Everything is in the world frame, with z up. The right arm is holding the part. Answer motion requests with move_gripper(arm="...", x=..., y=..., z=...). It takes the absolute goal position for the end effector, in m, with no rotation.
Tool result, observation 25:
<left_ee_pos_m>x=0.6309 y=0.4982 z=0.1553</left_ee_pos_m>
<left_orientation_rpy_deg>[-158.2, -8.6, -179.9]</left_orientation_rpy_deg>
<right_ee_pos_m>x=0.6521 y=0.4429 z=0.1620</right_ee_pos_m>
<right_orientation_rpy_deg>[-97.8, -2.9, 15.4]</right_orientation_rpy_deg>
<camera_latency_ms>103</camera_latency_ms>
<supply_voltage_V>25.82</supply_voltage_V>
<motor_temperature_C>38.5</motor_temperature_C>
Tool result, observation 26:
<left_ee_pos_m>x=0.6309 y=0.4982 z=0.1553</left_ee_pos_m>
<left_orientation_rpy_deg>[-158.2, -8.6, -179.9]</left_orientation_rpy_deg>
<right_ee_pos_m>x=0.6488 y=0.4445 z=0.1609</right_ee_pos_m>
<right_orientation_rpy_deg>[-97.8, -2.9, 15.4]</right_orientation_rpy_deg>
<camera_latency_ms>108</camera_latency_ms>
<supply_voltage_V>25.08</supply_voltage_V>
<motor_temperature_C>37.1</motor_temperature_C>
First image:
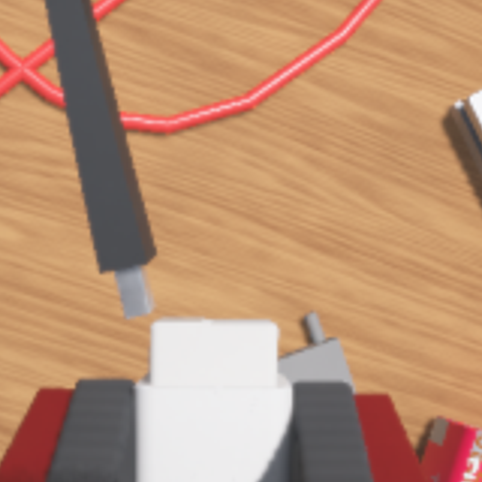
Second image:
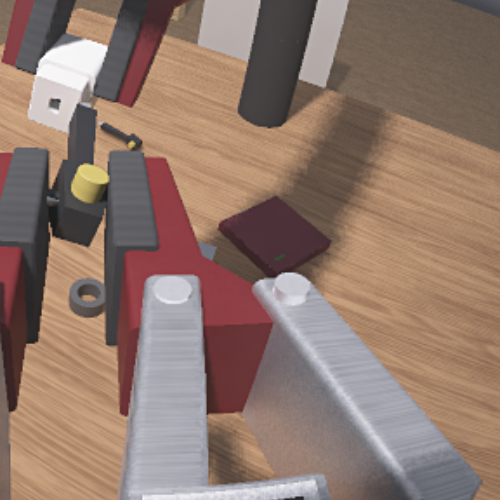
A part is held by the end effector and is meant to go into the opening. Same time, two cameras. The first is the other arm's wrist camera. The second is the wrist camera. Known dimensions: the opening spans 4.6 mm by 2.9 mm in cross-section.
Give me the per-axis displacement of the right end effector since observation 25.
x=-0.0033 y=0.0016 z=-0.0011
